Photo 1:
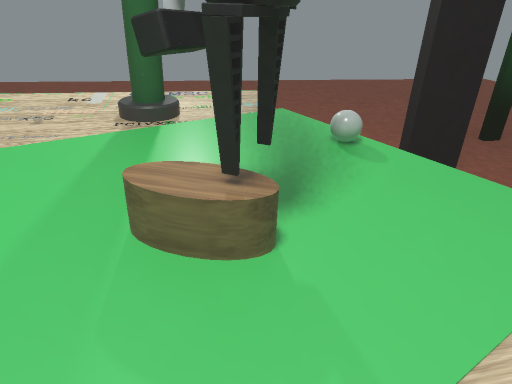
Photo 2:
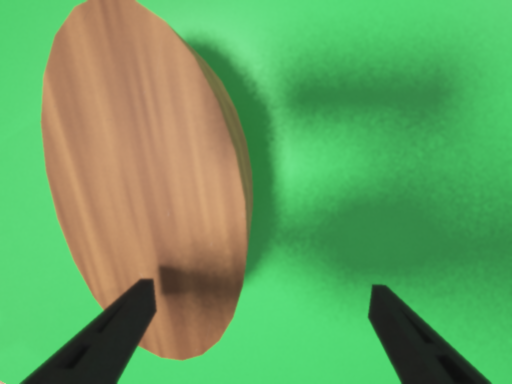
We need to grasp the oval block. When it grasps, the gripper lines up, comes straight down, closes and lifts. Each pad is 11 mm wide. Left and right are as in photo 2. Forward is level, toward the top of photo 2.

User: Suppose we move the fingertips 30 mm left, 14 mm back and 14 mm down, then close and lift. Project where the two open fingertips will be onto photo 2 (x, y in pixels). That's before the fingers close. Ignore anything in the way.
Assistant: (92, 302) and (264, 307)

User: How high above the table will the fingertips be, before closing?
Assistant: 38 mm

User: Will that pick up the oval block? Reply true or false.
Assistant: true

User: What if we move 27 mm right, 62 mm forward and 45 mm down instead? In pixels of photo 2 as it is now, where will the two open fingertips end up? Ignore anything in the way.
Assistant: (253, 82) and (414, 83)

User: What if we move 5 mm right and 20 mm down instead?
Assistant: (192, 259) and (363, 263)
